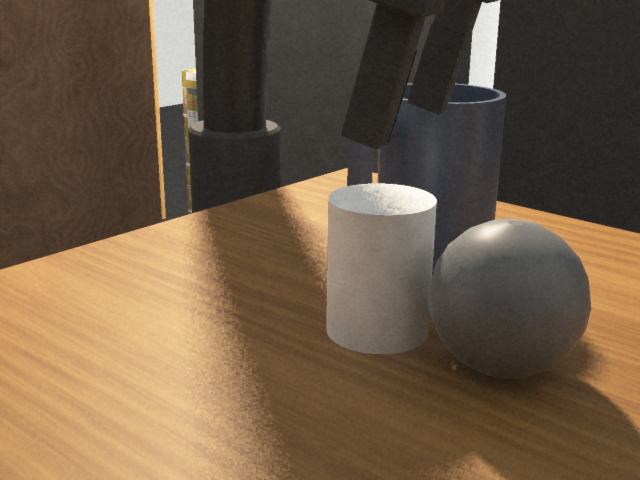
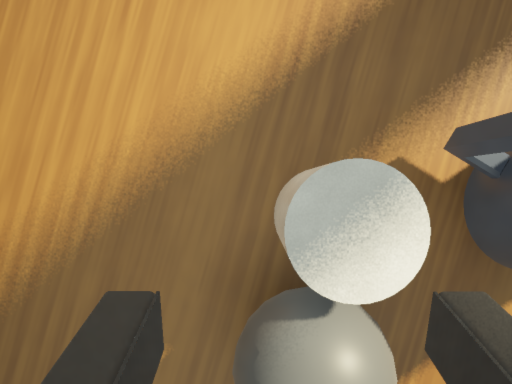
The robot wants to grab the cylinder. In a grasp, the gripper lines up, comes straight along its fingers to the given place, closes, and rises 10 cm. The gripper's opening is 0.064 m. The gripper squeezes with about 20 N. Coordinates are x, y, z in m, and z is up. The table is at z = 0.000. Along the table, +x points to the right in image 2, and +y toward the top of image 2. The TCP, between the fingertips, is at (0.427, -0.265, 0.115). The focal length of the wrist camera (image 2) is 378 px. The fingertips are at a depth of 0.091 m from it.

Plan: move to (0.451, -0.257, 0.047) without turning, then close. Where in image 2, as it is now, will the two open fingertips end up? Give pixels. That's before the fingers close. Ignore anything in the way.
(259, 244) and (411, 244)

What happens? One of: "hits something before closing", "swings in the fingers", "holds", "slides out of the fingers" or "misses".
holds

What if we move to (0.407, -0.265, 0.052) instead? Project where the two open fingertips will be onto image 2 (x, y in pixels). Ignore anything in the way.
(148, 265) and (306, 265)

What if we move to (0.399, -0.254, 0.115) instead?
(42, 275) and (310, 276)

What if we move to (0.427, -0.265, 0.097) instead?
(177, 298) and (399, 298)

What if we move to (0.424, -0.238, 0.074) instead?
(180, 203) and (365, 203)

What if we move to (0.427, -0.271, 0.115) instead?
(162, 348) and (428, 348)

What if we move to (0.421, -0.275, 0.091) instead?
(160, 324) and (371, 325)

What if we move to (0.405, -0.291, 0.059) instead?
(140, 337) and (305, 337)
